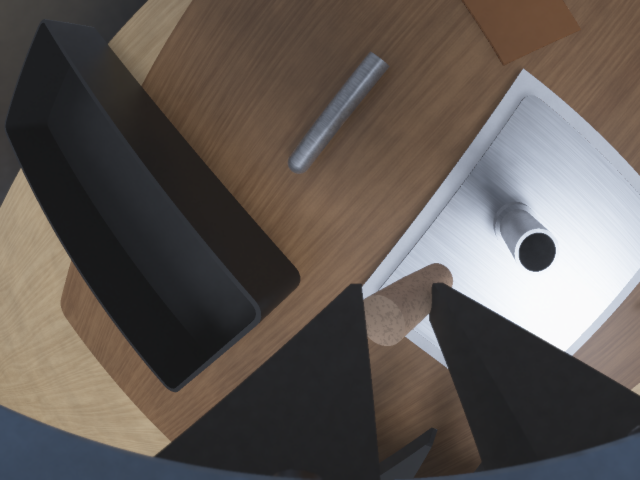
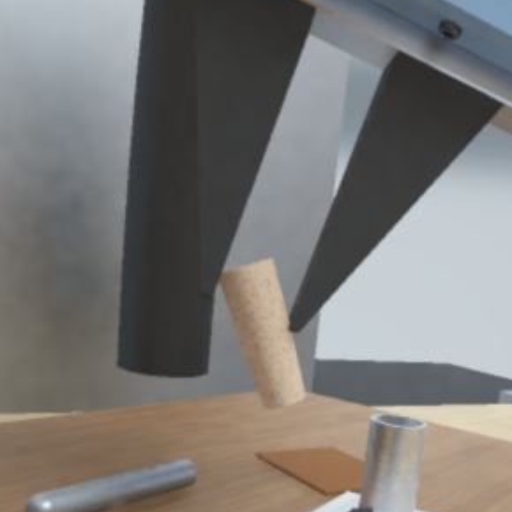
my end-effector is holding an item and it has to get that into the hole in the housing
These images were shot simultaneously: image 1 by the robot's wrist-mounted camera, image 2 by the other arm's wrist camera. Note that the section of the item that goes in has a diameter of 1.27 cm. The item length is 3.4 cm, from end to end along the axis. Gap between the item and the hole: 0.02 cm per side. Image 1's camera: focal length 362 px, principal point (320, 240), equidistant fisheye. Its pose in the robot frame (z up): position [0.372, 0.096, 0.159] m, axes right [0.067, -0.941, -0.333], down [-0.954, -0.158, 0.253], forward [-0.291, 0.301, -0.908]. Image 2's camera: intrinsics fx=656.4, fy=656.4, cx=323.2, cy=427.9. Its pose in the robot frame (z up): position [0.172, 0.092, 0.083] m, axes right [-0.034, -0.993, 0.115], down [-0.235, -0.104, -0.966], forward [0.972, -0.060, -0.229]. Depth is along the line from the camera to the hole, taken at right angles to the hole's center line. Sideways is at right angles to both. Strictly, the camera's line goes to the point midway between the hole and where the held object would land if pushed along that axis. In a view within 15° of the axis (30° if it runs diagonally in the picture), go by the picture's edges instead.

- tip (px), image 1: (437, 279)
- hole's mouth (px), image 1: (537, 252)
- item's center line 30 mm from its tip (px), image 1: (388, 315)
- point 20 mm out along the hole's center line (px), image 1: (553, 274)
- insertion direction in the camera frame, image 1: [0.33, -0.25, 0.91]
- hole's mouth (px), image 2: (399, 420)
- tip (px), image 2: (284, 401)
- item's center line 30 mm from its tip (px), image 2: (249, 281)
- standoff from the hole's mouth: 4.5 mm
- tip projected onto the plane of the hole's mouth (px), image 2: (283, 419)
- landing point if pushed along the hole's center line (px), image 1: (438, 274)
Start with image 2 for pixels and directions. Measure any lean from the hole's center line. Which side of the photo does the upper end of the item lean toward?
The left.
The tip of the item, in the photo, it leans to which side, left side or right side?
right
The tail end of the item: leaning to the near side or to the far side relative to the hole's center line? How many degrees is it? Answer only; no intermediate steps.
near side, 4°
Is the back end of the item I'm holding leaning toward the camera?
Yes.
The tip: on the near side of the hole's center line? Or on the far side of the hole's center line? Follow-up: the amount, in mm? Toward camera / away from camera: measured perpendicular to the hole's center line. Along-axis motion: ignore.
near side, 15.4 mm
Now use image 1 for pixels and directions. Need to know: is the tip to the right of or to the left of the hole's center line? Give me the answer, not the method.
left
